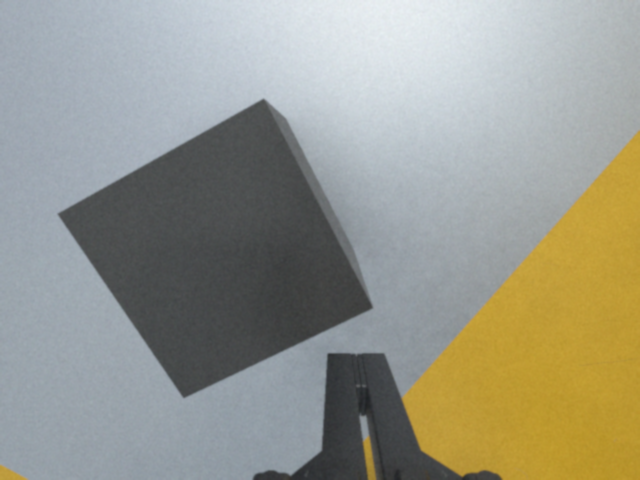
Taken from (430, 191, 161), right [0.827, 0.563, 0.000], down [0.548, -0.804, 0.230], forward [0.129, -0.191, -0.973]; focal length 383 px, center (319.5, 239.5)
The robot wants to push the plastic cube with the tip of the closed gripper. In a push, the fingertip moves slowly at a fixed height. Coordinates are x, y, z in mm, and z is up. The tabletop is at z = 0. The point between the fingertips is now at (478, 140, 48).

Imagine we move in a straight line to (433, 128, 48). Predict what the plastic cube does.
It slides, and turns clockwise by about 30° (seen from above).

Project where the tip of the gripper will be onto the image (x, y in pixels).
(219, 321)

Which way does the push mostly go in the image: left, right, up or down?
left

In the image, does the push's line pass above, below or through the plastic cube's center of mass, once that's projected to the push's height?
Below it

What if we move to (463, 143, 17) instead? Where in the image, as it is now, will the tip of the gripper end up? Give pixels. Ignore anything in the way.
(322, 299)

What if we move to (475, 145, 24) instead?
(352, 318)

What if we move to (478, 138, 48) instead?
(353, 370)

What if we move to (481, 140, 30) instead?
(356, 343)

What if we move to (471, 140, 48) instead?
(336, 355)

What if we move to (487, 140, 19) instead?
(365, 337)
